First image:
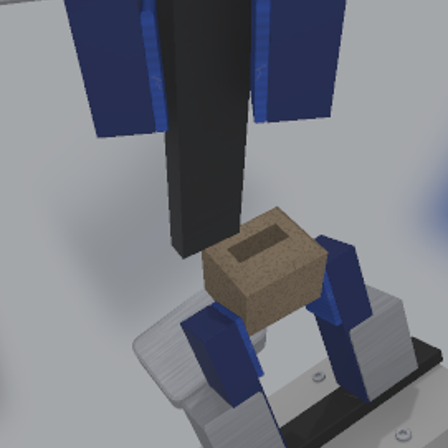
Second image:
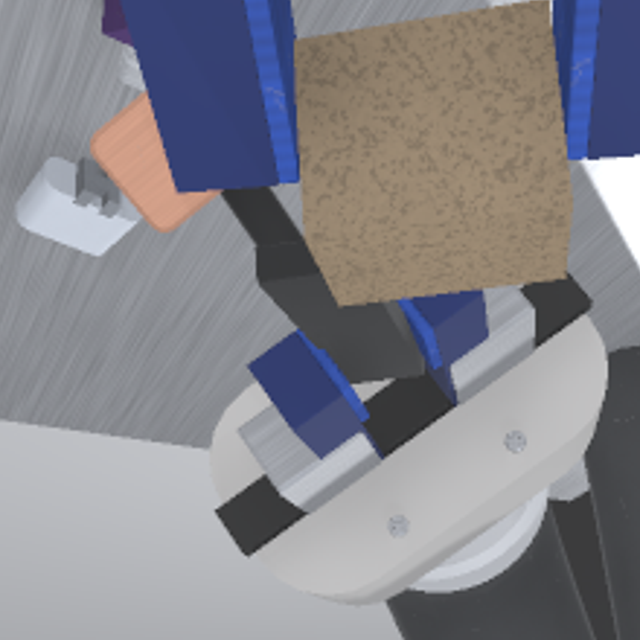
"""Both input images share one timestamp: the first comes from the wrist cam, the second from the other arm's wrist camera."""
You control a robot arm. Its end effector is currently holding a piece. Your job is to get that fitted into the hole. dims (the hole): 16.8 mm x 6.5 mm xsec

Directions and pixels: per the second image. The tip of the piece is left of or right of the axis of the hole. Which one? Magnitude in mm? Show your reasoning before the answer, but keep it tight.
Leading end at (307, 256), hole at (437, 221)
Gap along the axis ≈ 19.3 mm
Pushed straight in, it lands at (275, 197)
Its miss has a component of 143.1 px left
Scale that way ≈ 7.99 px/mm
Offset = 143.1 / 7.99 = 17.9 mm
Answer: 17.9 mm left
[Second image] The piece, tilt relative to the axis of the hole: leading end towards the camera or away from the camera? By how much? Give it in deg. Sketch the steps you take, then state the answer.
Leading end at (307, 256)
50 mm back along its center line: (373, 349)
If it were straight, that would be at (360, 356)
The difference has a component of 2.0 px away from the camera
At about 4.9 px/mm, that's 2.0 / 4.9 = 0.4 mm
Its tail end leans asin(0.4 / 50) = 0° that way
Answer: 0 degrees
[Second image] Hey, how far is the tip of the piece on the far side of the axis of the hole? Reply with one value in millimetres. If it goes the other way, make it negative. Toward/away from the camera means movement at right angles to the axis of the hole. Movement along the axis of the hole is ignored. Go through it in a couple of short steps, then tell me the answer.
The second image: leading end at (307, 256), hole at (437, 221)
The first image: leading end at (205, 239), hole at (258, 242)
Let g be the gap along the axis, d the offset away from the second image's camera, and s the offset to the right in the second image
s ≈ -17.9 mm
In the second image it looks 0.8 mm out along the axis: 0.42 g - 0.9 d - 0.15 s = 0.8
In the first image it looks 0.6 mm out along the axis: 0.68 g - 0.68 d + 0.27 s = 0.6
Solving: g = 18.9 mm, d = 10.9 mm
Answer: 10.9
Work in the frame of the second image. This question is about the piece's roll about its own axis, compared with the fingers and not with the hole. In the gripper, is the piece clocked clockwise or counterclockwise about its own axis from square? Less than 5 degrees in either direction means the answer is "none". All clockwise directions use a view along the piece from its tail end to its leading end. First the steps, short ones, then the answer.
Across its leading end, its midline runs from (255, 264) to (360, 248)
Square in the fingers, that would run from (264, 289) to (350, 223)
So it's rolled about 31° counterclockwise
Answer: counterclockwise
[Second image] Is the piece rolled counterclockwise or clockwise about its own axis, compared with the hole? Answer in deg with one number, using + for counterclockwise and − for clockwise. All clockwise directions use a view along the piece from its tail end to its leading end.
0
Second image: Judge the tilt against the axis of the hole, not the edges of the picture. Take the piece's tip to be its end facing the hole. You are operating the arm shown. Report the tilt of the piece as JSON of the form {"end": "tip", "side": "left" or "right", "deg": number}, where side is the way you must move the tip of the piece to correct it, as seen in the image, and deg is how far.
{"end": "tip", "side": "right", "deg": 3}
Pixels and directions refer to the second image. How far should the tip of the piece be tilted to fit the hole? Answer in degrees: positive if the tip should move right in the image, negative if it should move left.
+3°
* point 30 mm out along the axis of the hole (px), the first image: (260, 157)
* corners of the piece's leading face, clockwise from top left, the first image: (171, 245), (226, 220), (239, 233), (183, 260)
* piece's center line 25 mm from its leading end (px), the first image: (206, 155)
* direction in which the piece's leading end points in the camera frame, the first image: [0.07, 0.60, 0.79]
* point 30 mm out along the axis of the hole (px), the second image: (453, 304)
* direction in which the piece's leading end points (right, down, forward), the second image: [-0.22, -0.16, -0.96]
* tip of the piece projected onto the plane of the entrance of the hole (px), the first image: (209, 289)
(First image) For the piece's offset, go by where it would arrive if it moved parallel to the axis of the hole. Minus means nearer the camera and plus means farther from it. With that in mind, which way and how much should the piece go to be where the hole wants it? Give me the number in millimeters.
+16.2 mm
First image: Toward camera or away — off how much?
16.2 mm toward the camera.
